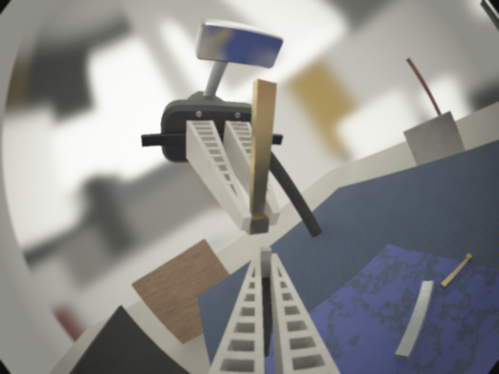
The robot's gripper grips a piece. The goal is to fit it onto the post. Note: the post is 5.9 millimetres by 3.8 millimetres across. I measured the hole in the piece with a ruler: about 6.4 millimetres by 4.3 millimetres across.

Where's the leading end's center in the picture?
(255, 230)
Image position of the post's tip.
(266, 247)
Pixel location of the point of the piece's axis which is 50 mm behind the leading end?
(262, 129)
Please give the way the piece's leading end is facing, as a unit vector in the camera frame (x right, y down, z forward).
[-0.06, 0.98, 0.17]
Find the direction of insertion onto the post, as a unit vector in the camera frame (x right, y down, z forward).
[0.01, 0.98, 0.17]
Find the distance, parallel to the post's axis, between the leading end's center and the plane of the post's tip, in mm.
10 mm
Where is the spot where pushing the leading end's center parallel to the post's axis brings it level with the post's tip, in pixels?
(255, 248)
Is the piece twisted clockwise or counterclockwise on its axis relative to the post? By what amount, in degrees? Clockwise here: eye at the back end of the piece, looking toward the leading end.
Counterclockwise, 24°
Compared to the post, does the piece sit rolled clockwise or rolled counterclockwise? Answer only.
Counterclockwise
